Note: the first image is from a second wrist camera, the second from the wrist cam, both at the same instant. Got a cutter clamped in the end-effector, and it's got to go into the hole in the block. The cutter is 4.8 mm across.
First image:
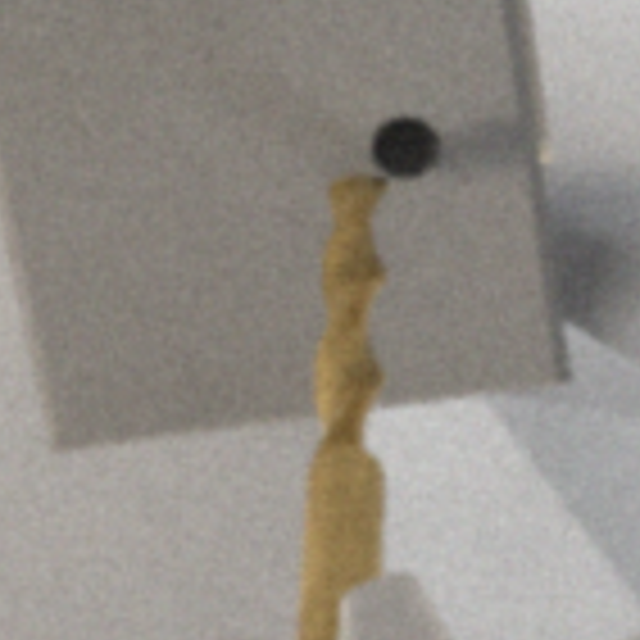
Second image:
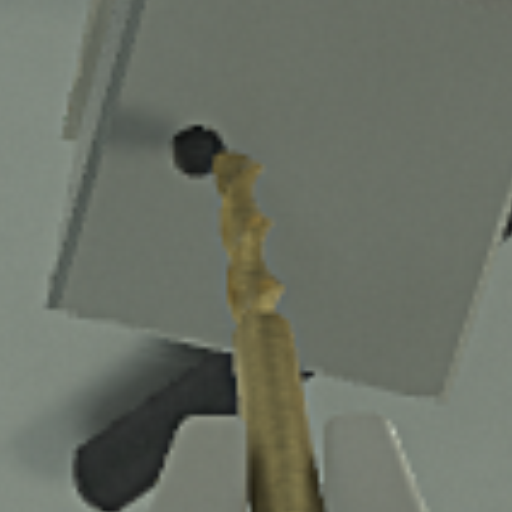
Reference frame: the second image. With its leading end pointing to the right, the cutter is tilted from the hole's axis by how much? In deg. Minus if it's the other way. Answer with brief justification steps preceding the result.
Leading end at (237, 164)
50 mm back along its center line: (280, 461)
If it were straight, that would be at (241, 498)
The difference has a component of 38.5 px to the right
At about 14.7 px/mm, that's 38.5 / 14.7 = 2.6 mm
Its tail end leans asin(2.6 / 50) = 3° that way, so its leading end points to the left
=> -3
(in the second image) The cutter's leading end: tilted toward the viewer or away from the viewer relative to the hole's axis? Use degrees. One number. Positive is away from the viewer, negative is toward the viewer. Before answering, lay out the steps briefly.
If it were straight, the cutter would be seen about 26° from end-on
It's seen about 23° from end-on
Its tail end leans 26 - 23 = 3° toward the viewer, so its leading end points away from the viewer
=> 3
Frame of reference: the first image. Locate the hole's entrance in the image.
(405, 149)
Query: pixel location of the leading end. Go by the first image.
(359, 186)
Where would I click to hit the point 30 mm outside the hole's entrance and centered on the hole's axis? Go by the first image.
(416, 364)
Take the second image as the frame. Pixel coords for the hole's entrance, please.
(197, 152)
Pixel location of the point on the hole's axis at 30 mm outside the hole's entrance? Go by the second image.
(190, 318)
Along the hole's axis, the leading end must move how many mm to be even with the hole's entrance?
2.8 mm
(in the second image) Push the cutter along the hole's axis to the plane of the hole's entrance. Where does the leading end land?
(237, 151)
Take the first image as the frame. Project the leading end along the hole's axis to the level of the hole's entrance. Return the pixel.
(359, 169)
